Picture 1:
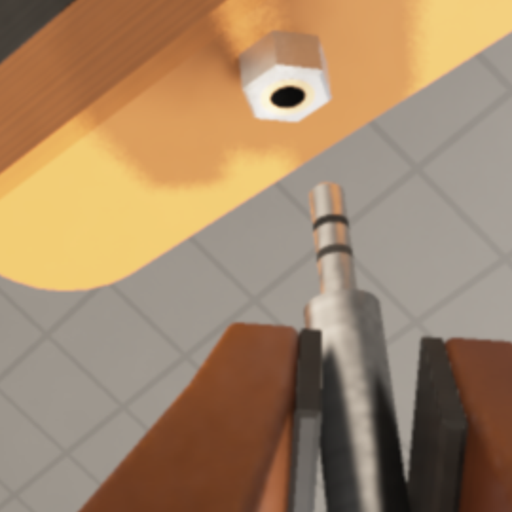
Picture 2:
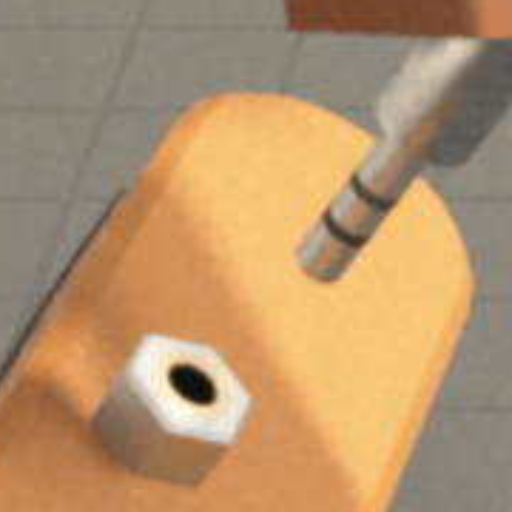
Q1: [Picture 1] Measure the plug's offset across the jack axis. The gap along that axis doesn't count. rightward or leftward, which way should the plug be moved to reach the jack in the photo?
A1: leftward
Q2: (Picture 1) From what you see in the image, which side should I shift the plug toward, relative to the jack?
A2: The left
